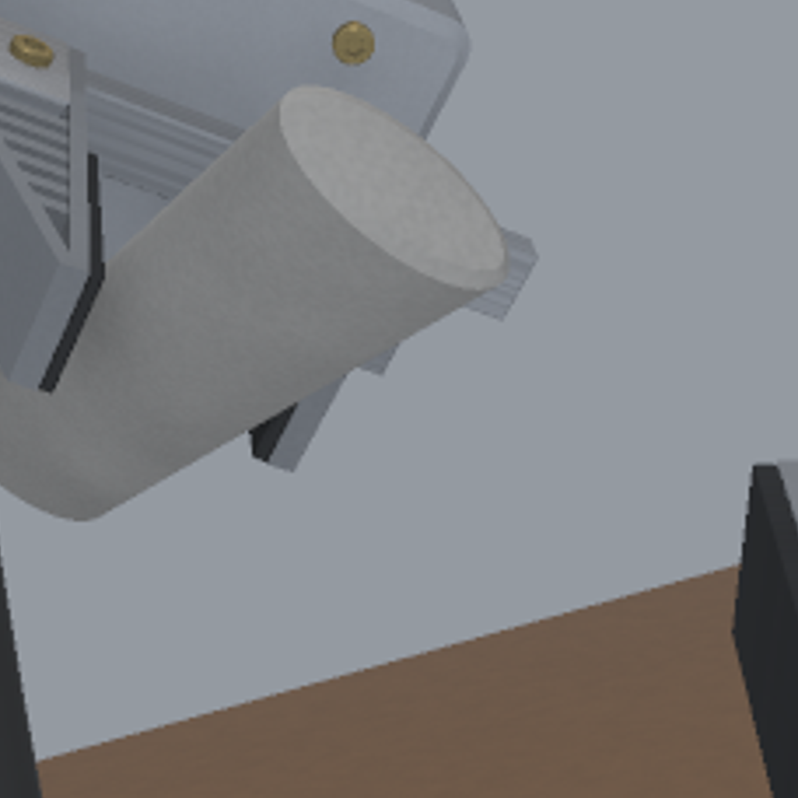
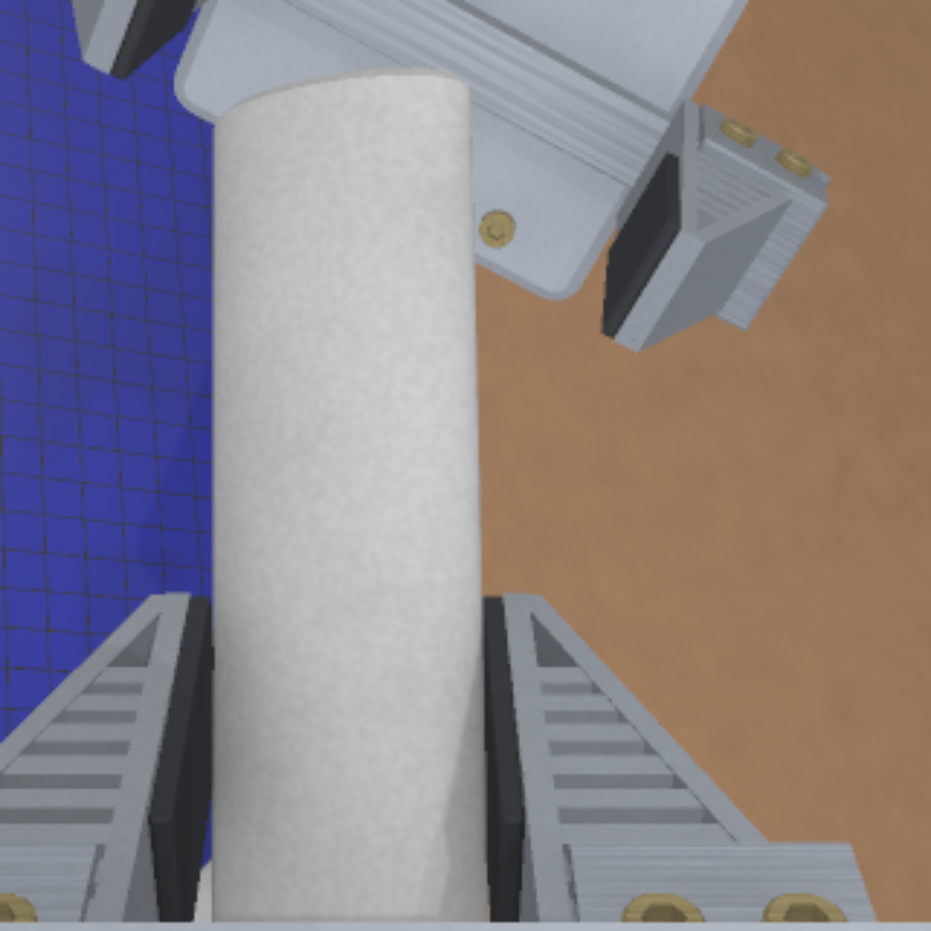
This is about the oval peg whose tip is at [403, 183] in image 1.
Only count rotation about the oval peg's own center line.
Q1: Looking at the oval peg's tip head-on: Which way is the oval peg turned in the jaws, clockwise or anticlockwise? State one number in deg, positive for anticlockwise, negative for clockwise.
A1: -19.6
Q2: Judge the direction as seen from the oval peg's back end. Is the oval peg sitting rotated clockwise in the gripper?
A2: no
